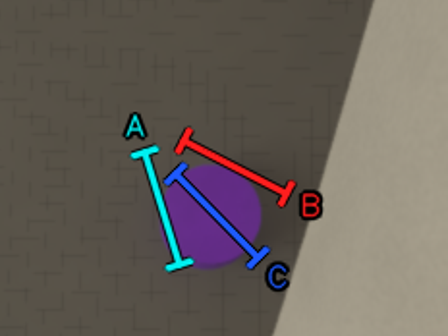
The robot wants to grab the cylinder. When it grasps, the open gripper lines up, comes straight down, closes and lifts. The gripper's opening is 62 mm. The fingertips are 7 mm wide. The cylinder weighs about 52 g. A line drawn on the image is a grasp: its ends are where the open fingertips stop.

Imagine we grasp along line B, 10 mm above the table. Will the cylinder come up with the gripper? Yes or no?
No
